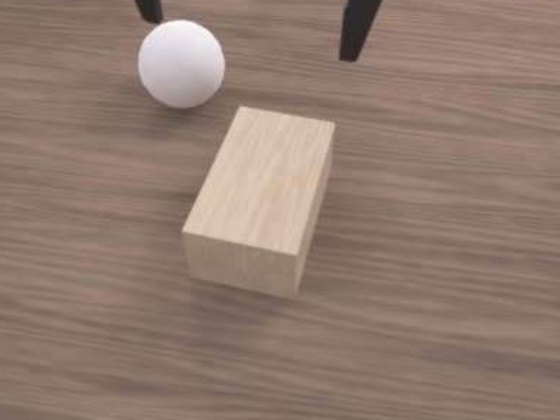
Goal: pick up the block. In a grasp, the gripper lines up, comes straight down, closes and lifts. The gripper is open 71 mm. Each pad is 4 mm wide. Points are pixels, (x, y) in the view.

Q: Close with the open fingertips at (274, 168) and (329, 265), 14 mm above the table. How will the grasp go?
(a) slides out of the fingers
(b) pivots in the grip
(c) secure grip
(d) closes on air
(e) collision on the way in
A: e
